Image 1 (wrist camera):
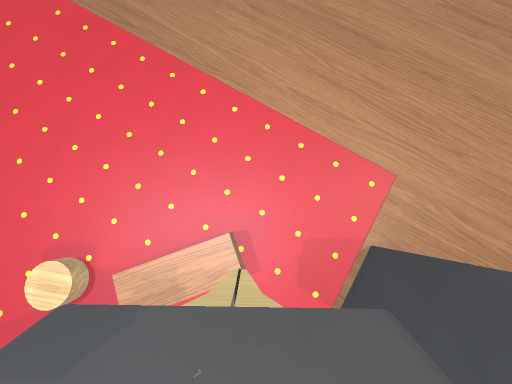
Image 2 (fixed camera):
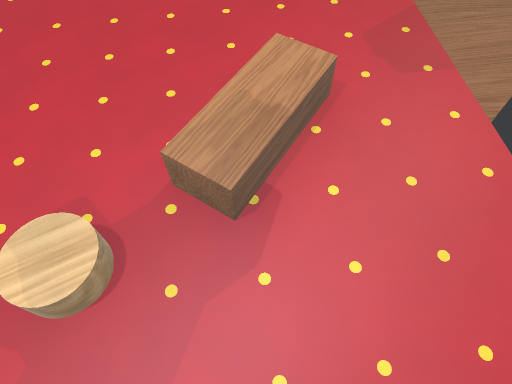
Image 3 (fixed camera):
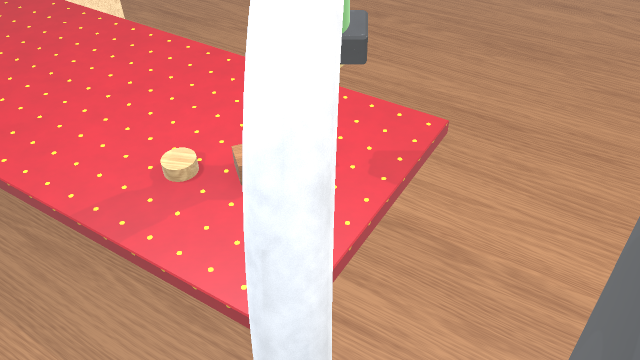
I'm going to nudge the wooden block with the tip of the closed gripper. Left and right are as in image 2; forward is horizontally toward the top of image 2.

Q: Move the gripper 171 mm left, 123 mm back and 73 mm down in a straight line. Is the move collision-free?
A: Yes.
